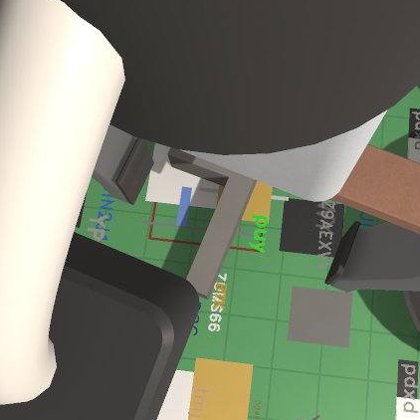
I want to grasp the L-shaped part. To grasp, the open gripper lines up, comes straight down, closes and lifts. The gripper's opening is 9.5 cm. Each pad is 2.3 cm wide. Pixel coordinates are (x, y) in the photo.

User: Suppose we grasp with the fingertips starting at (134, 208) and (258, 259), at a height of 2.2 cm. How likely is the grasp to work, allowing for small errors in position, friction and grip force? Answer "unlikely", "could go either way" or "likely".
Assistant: could go either way
